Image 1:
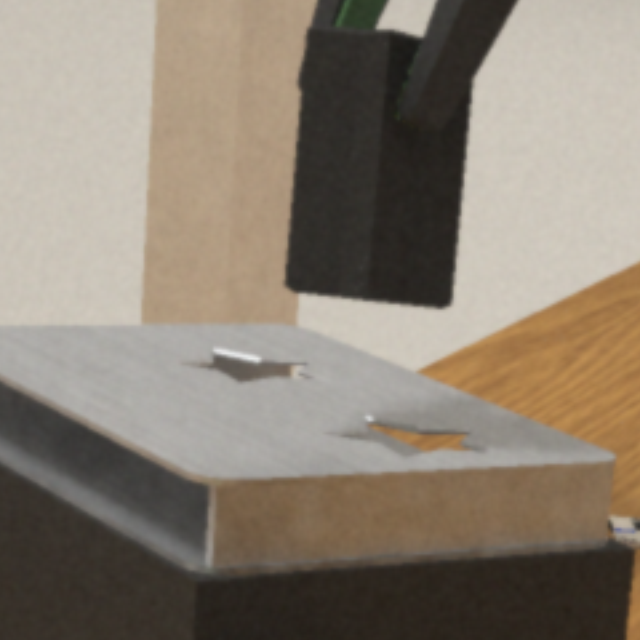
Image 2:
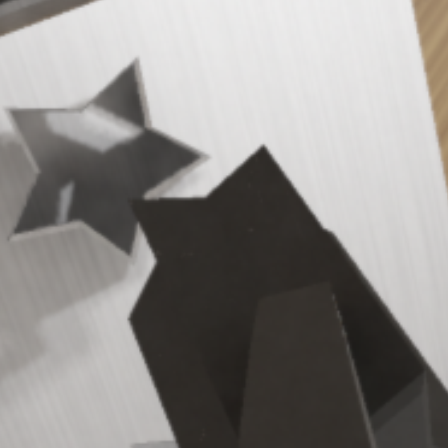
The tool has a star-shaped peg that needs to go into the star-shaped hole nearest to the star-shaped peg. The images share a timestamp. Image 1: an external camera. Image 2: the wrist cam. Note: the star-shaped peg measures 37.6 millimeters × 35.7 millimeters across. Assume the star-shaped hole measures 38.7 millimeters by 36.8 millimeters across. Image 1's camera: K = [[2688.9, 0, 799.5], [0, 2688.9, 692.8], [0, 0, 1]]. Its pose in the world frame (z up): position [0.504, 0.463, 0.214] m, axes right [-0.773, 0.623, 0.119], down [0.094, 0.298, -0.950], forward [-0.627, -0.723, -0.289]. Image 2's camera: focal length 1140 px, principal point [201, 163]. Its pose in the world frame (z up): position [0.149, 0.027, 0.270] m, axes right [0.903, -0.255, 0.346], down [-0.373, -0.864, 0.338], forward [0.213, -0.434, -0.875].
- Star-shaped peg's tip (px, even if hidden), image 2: [219, 243]
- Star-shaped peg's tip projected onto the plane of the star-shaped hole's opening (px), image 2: [161, 179]
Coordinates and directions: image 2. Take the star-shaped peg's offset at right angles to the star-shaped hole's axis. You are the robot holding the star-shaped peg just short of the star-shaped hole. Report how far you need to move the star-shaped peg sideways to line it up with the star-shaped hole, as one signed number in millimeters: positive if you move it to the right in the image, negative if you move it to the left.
-11.8 mm
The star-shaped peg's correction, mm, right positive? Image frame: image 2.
-11.8 mm
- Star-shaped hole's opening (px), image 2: [100, 167]
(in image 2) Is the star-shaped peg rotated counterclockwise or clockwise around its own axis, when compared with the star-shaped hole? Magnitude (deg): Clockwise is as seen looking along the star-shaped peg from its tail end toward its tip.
3° counterclockwise
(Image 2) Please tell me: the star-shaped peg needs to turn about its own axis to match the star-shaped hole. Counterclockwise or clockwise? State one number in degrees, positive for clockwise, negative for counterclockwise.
3
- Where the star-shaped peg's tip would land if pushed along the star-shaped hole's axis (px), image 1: [359, 431]
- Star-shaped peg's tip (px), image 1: [368, 300]
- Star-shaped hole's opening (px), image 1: [413, 437]
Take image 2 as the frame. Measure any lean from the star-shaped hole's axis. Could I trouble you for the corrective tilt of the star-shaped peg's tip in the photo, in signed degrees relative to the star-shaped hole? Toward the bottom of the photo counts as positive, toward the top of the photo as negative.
+9°
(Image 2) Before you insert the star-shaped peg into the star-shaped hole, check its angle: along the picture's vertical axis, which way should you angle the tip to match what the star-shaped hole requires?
Down
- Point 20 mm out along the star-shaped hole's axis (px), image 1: [420, 351]
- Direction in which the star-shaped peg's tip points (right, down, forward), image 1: [-0.11, 0.98, 0.13]
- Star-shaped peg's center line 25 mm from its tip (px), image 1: [379, 190]
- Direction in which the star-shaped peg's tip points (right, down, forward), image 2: [-0.29, -0.48, 0.83]
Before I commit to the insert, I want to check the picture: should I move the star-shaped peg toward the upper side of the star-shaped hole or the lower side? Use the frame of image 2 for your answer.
Move it toward the upper side in the picture.
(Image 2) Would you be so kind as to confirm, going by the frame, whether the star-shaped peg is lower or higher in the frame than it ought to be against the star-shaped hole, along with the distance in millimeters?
Lower, 4.0 mm
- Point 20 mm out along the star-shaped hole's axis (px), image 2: [132, 208]
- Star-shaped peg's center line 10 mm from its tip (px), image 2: [238, 277]
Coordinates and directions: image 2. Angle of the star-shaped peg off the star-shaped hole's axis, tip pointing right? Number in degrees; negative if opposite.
3
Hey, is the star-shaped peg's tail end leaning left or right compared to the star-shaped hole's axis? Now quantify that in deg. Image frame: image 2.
3° left
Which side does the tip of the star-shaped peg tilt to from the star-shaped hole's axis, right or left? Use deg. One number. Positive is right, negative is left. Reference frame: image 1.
-1
